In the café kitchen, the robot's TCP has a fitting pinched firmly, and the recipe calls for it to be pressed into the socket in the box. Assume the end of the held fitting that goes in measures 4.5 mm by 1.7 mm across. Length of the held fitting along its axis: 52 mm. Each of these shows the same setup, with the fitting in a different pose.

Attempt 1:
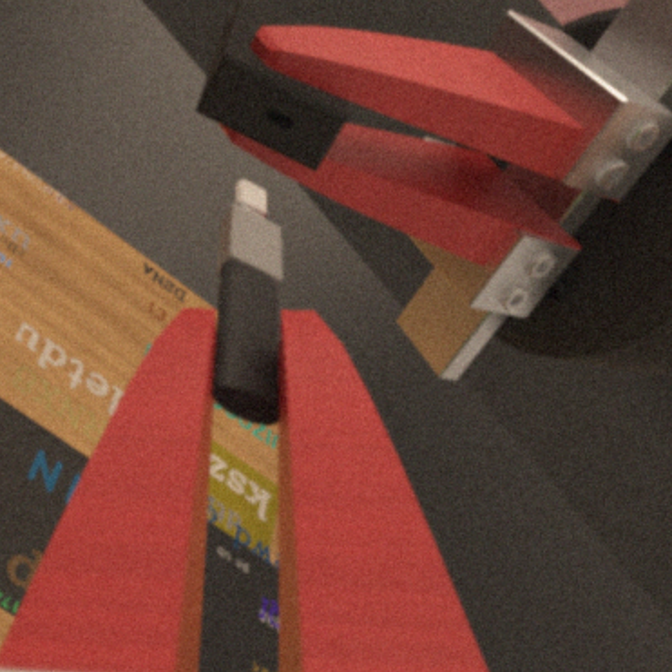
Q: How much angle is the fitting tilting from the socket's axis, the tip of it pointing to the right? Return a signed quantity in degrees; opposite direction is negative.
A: -3
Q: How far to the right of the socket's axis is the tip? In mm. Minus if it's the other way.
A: -3
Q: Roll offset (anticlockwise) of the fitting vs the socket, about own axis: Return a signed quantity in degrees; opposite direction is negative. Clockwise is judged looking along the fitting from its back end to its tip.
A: -2
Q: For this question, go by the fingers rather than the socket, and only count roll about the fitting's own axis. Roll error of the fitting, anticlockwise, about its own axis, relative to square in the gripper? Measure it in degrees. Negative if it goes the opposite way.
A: -29

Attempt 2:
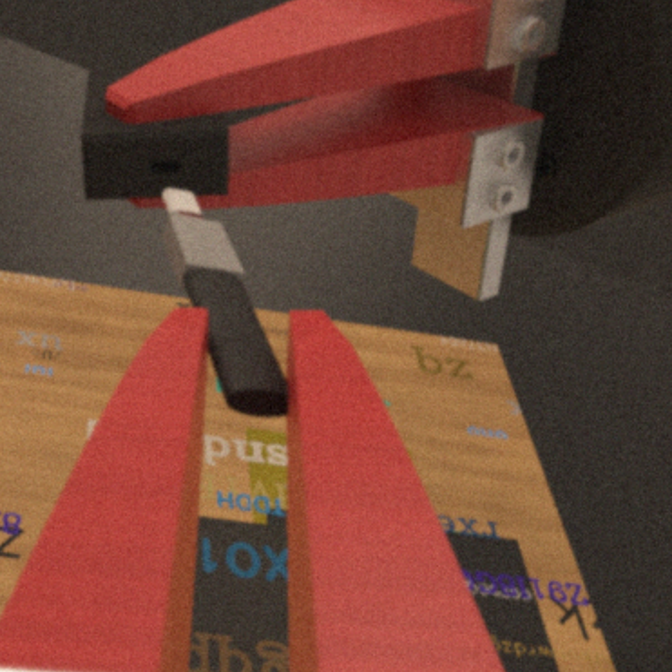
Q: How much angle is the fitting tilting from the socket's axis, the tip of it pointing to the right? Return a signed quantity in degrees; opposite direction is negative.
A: -7
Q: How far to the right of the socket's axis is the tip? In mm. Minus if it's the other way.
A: 2
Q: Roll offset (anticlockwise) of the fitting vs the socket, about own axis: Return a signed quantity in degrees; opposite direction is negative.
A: -15
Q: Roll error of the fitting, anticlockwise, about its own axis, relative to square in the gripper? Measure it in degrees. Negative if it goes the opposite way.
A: -15

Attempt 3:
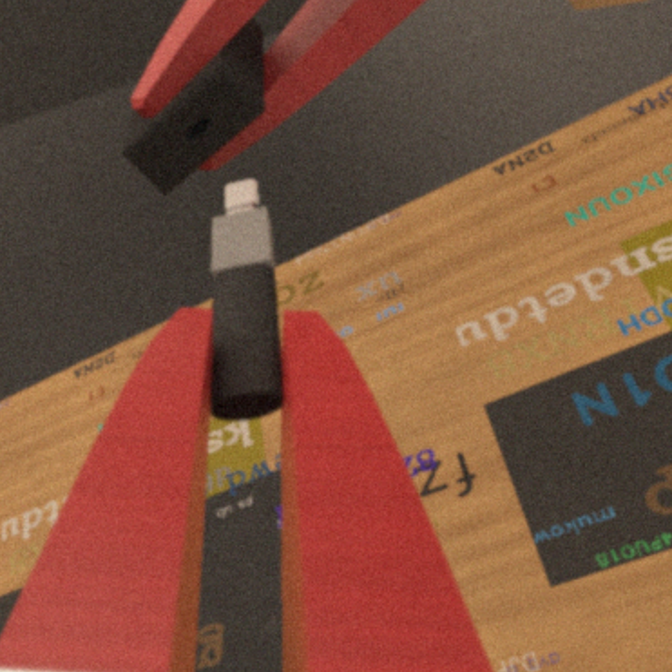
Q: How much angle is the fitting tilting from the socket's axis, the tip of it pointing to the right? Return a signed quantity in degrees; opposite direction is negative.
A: -1
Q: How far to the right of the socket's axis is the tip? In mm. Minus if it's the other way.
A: 7
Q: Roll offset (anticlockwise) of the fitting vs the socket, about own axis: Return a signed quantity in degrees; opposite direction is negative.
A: -29
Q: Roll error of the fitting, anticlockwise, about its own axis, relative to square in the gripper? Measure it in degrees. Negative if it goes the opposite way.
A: 13

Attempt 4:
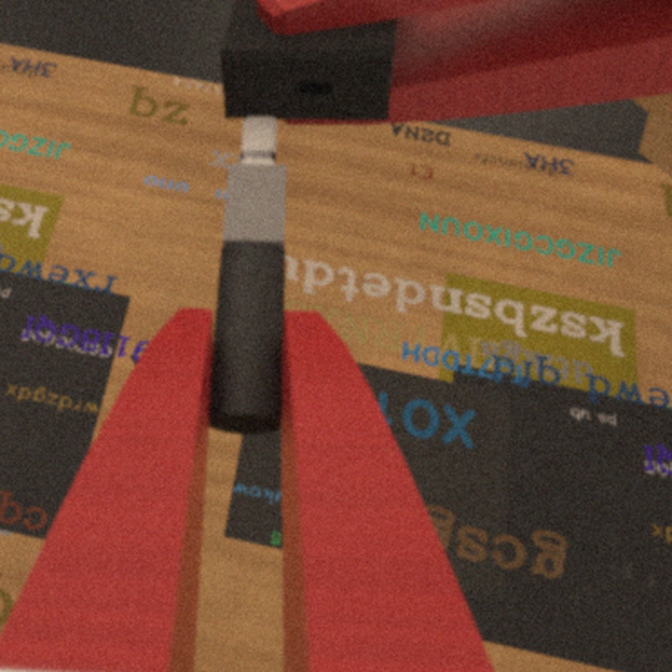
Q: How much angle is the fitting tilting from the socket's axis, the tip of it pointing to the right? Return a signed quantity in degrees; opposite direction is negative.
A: -6
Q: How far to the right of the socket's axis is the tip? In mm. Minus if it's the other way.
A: -6
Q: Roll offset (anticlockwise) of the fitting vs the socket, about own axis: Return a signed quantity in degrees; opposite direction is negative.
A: -3
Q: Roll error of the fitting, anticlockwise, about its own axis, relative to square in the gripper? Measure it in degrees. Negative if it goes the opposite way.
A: 1

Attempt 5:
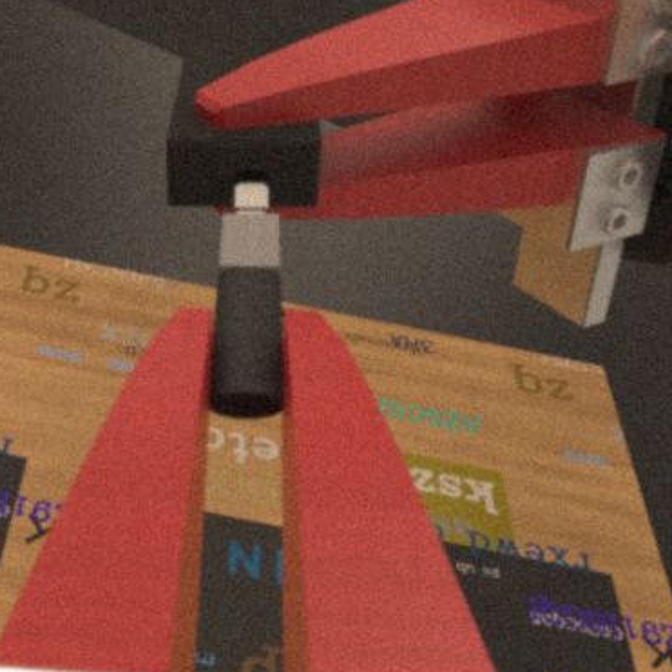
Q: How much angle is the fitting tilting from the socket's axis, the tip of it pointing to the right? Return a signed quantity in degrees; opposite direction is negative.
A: 0
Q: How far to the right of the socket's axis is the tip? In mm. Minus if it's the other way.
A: 0
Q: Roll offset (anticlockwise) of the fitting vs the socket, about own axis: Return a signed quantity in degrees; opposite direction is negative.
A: 0
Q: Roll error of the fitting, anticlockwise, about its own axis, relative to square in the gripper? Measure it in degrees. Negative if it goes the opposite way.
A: 0

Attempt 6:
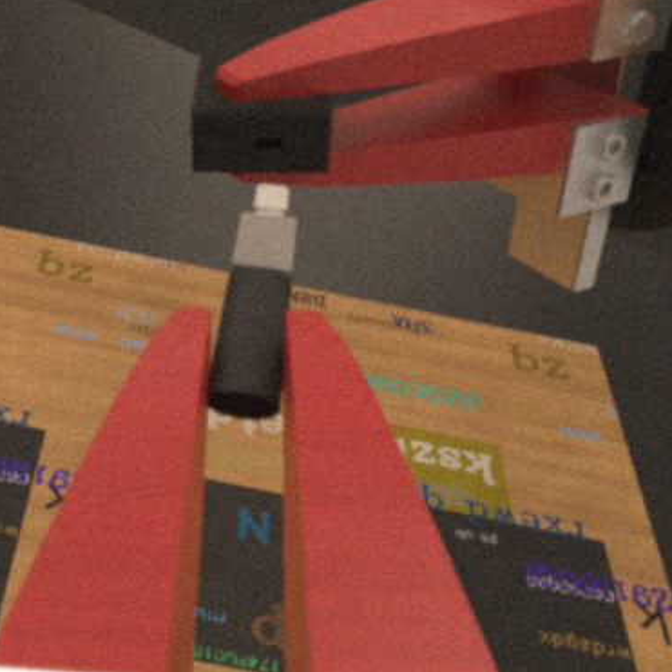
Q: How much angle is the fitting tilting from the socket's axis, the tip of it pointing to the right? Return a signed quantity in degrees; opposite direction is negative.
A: 4
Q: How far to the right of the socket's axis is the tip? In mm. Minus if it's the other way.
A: 1
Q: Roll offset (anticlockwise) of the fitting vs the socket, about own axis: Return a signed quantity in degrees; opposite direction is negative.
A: -5
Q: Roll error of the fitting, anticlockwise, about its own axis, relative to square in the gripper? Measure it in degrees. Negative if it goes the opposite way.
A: -5

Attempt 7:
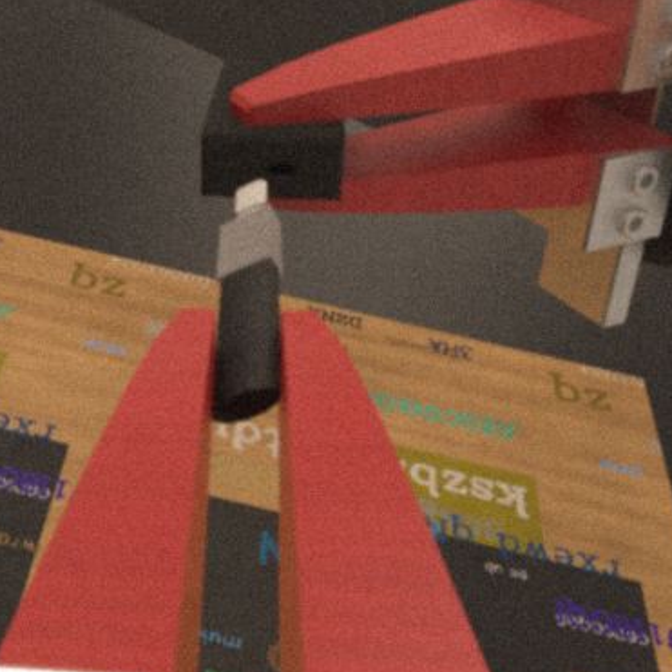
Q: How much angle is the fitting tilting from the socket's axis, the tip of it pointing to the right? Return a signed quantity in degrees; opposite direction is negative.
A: -4
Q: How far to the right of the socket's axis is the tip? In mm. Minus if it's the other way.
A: -4
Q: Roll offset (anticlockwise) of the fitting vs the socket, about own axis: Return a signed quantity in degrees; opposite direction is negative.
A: 27
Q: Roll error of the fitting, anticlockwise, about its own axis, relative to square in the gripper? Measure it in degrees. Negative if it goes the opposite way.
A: 27

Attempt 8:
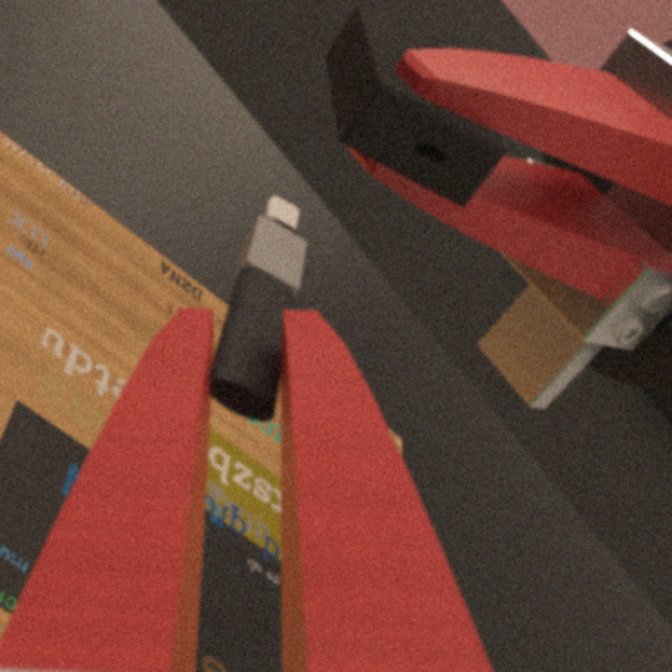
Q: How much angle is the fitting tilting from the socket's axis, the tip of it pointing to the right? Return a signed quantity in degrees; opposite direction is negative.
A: 5
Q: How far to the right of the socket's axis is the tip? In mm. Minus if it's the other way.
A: -21
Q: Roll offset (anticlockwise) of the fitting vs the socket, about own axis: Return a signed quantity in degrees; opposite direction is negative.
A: 1
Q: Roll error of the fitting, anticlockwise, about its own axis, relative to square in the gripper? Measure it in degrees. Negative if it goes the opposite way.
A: -28
